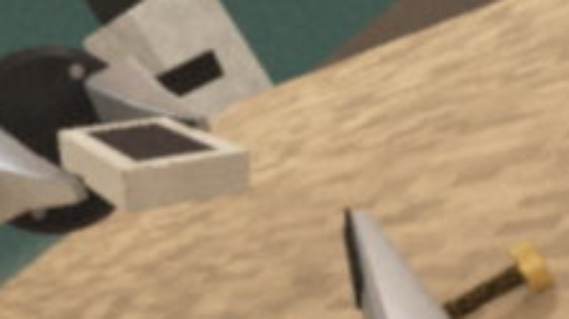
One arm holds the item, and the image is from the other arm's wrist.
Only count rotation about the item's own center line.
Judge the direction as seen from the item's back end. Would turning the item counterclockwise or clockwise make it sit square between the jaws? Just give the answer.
Clockwise
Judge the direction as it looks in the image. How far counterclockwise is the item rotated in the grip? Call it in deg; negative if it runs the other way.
-19
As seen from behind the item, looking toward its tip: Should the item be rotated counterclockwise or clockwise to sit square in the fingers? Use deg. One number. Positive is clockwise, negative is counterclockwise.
19
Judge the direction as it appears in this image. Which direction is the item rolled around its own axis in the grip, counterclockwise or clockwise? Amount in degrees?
Clockwise, 19°
